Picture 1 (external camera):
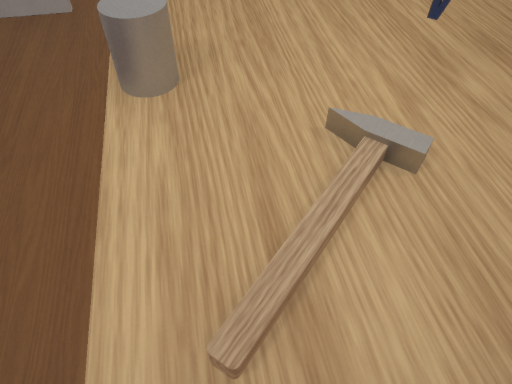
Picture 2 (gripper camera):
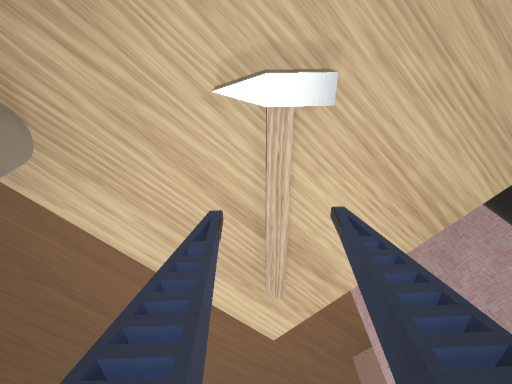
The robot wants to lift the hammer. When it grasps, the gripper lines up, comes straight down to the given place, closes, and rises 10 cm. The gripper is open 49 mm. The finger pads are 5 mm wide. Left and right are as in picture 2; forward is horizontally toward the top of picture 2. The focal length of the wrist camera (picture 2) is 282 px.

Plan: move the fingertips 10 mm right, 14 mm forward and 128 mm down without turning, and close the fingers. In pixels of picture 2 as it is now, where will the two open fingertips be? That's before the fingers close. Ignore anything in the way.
(247, 114) and (306, 112)

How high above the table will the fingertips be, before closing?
8 mm

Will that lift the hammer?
Yes.

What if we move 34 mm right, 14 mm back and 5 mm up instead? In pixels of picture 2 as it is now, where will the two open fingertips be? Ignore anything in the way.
(297, 244) and (402, 241)

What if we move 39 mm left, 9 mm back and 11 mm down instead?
(146, 219) and (244, 216)
